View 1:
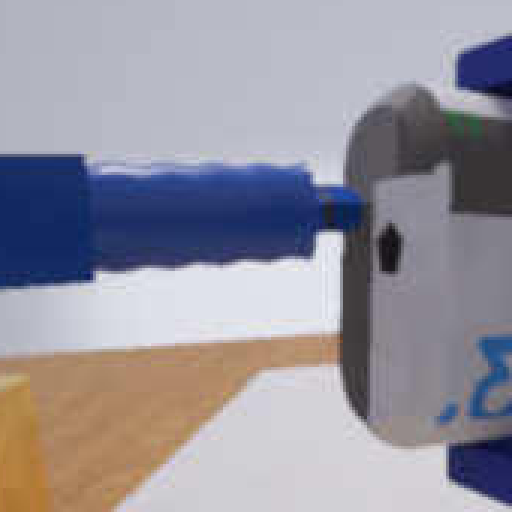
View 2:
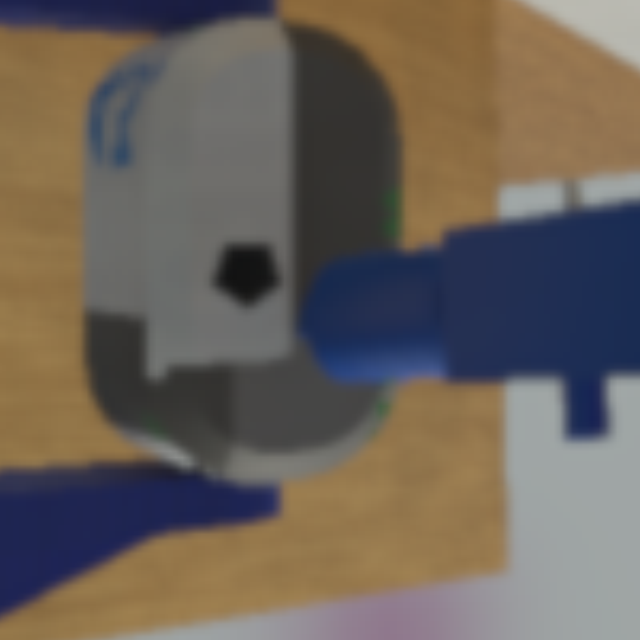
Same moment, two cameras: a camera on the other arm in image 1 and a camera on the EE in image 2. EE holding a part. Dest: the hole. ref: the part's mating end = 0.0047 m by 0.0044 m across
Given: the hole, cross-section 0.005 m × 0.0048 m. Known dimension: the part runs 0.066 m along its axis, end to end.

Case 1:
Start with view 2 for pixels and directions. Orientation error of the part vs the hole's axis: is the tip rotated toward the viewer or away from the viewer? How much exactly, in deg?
4° toward
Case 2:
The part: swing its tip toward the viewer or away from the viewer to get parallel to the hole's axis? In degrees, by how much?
4° away
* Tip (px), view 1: (358, 210)
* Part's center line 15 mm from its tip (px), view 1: (183, 216)
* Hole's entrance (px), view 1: (389, 249)
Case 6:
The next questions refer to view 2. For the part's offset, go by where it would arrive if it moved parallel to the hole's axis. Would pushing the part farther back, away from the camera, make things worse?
Yes
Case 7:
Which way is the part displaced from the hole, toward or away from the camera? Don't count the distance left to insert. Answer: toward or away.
away
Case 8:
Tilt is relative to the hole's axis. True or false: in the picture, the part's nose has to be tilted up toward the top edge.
True
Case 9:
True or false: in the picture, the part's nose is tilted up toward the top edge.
False
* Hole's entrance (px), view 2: (247, 273)
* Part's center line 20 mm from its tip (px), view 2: (464, 308)
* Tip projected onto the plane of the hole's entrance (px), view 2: (311, 321)
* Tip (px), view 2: (316, 322)
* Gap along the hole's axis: 0.9 mm
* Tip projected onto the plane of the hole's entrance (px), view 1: (367, 211)
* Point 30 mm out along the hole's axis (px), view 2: (439, 288)
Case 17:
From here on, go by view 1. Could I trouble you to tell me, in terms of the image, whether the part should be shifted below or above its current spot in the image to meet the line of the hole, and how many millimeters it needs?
Below, 3.4 mm
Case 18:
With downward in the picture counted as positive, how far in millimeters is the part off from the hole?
-3.4 mm
